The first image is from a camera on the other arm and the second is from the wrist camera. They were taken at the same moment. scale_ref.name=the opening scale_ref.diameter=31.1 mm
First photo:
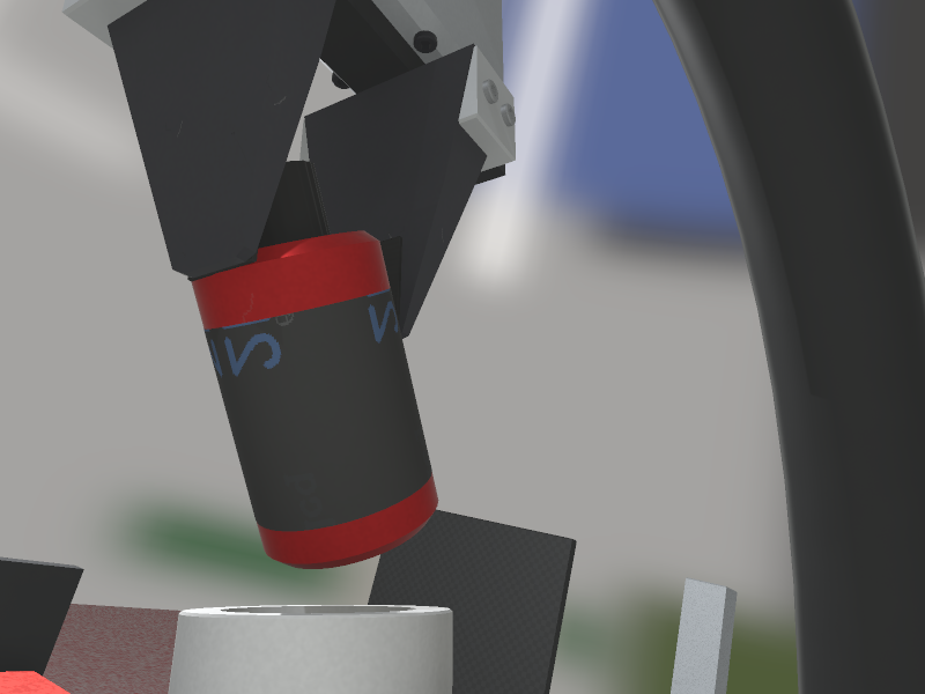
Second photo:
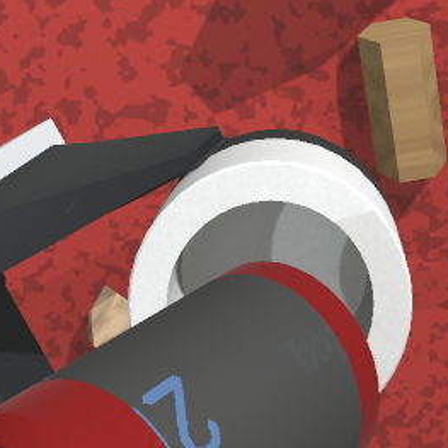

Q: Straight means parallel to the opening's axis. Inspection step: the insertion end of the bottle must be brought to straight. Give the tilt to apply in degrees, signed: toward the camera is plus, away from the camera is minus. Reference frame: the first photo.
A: 25.8°
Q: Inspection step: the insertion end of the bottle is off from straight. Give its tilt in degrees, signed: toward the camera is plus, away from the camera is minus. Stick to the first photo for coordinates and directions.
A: -25.8°
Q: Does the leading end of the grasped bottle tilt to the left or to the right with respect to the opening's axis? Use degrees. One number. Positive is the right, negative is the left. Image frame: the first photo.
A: 16.5
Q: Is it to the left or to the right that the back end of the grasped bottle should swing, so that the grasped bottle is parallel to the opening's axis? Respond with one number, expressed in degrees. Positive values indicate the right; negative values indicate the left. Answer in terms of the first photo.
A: 16.5
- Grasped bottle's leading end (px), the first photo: (355, 530)
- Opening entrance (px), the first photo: (321, 609)
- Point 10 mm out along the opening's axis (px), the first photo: (325, 544)
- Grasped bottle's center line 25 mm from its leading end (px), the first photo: (320, 389)
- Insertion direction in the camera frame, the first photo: [0.00, 0.94, -0.33]
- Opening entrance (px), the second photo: (270, 304)
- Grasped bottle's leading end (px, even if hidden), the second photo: (288, 364)
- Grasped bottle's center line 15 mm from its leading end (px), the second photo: (225, 416)
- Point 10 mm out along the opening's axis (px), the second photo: (267, 330)
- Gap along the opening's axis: 12.5 mm
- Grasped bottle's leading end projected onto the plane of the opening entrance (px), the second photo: (291, 329)
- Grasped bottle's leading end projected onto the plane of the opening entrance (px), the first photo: (351, 608)
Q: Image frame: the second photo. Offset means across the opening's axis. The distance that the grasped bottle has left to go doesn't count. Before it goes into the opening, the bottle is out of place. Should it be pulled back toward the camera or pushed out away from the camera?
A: Pulled back
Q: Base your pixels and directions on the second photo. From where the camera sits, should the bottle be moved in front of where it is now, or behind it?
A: in front
